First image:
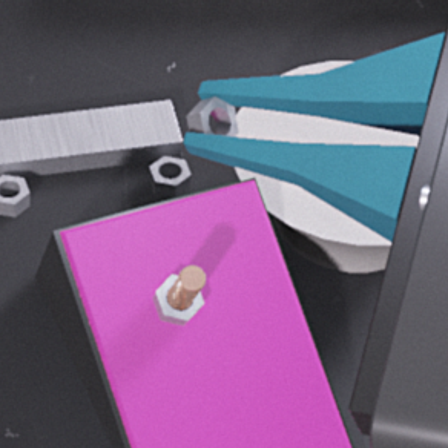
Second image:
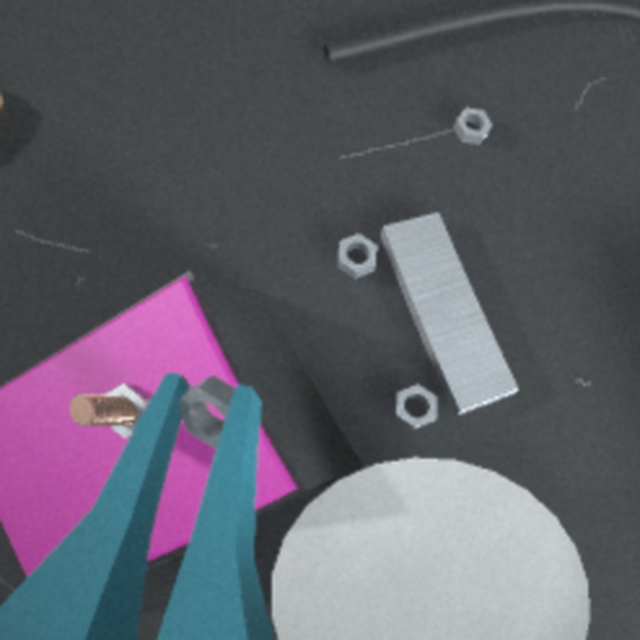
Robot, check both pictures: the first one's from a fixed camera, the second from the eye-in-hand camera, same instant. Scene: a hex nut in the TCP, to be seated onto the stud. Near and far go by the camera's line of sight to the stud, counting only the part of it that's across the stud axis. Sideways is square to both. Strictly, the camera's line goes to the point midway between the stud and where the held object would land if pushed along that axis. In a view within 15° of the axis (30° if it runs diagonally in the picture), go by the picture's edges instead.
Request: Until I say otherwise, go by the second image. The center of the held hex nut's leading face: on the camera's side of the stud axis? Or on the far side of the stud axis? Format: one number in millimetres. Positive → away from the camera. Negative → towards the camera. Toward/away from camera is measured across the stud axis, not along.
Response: -33
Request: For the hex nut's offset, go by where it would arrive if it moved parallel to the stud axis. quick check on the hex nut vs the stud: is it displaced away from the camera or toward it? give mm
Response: toward the camera, 33 mm
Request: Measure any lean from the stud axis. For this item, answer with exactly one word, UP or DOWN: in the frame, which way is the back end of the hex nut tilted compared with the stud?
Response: DOWN
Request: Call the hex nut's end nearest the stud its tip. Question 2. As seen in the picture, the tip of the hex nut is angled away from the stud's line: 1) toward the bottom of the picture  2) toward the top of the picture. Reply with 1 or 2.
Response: 2
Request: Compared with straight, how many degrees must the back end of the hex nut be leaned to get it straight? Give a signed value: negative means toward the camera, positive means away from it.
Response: -7.5°
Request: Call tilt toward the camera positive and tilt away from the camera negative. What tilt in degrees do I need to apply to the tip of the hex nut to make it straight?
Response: -7.5°
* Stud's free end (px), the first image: [192, 278]
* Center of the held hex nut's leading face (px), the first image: [205, 126]
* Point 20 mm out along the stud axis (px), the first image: [212, 248]
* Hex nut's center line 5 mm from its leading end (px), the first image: [219, 122]
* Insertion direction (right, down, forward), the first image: [-0.15, 0.24, 0.96]
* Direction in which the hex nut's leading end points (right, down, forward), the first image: [-0.57, 0.04, 0.82]
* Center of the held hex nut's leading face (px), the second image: [221, 404]
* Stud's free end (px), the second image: [80, 410]
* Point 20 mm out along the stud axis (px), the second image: [9, 406]
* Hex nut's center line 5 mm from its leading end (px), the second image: [207, 419]
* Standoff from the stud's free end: 5 mm
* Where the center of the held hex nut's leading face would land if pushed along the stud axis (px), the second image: [236, 403]
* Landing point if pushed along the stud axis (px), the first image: [200, 135]
